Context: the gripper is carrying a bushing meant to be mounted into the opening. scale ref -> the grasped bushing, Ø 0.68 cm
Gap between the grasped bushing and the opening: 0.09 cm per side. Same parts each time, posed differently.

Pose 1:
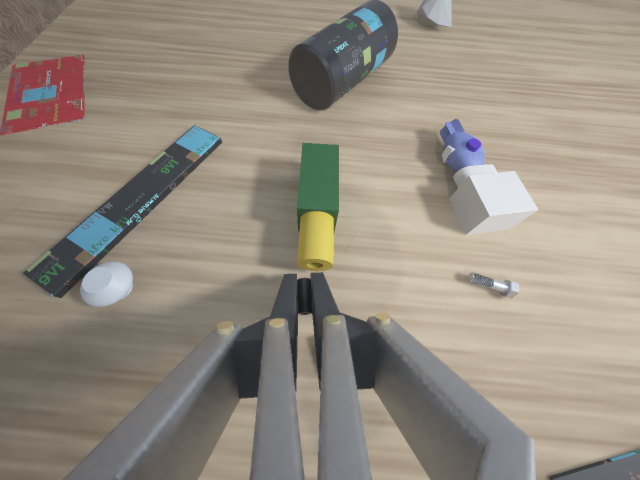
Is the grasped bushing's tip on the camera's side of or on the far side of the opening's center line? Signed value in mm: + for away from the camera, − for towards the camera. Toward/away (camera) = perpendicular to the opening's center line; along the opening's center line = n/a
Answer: 2

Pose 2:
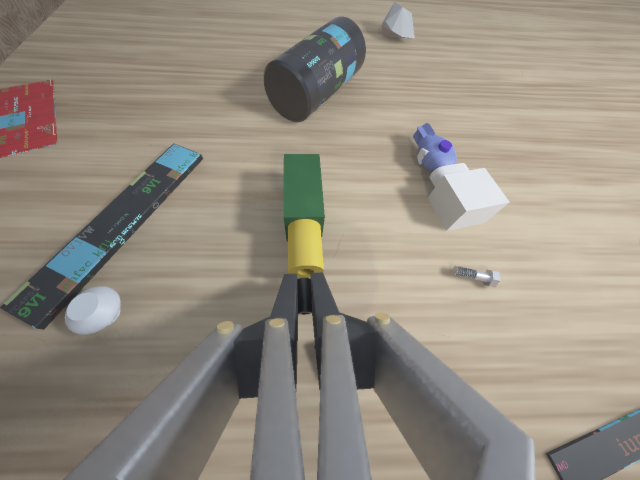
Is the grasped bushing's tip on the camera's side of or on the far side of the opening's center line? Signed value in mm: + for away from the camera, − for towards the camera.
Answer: -2

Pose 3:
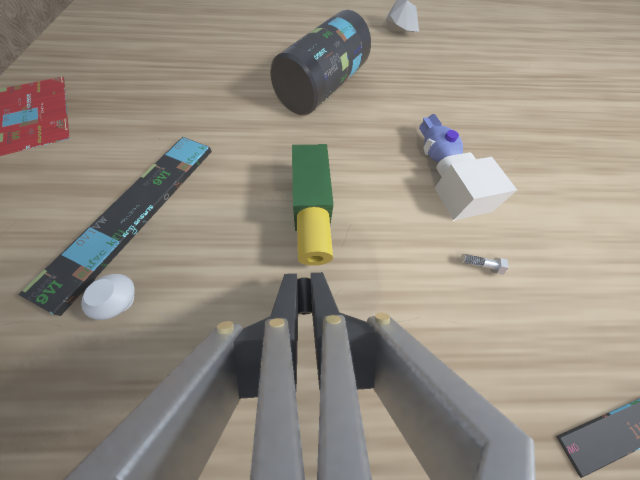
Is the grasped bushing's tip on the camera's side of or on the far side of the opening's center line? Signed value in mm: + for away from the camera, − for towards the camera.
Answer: 0

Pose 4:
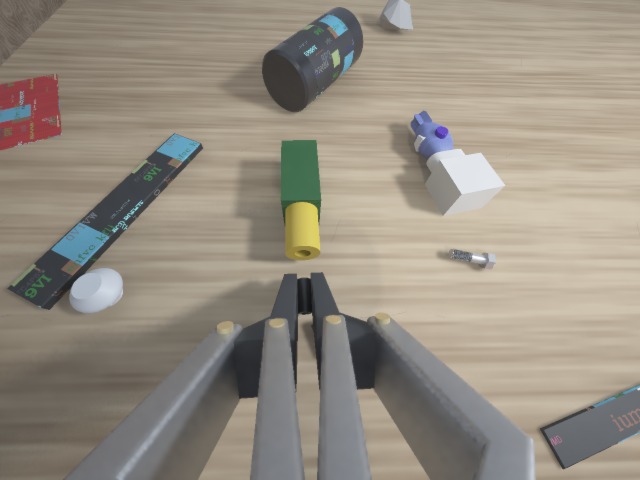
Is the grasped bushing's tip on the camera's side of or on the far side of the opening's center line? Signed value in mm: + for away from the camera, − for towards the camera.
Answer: 0

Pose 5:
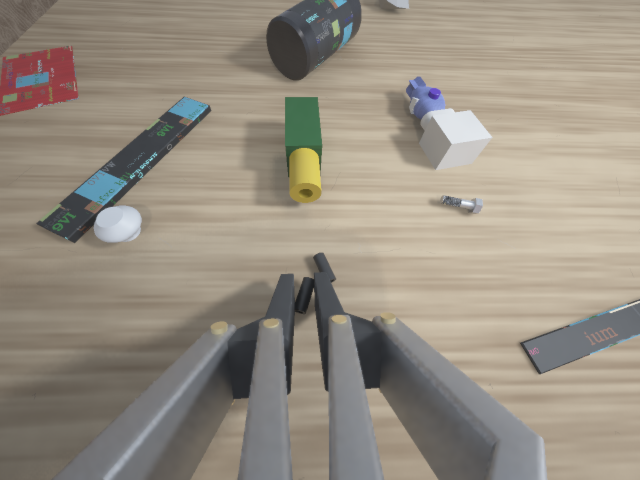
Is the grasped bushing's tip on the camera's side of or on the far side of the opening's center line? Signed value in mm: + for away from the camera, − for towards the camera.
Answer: 5

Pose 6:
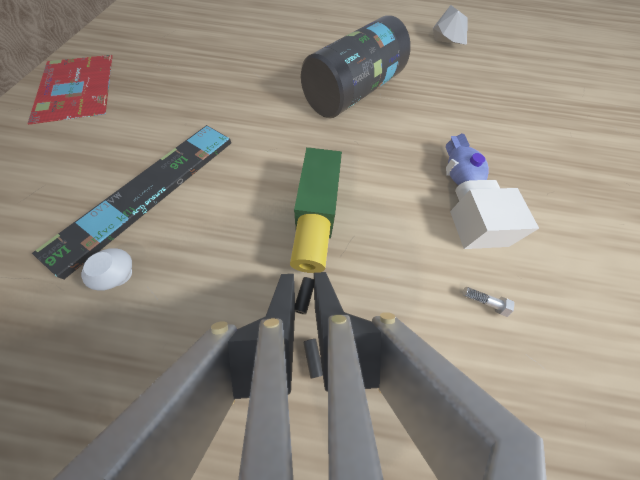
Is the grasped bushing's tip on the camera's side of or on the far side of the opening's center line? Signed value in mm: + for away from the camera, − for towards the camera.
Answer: 0
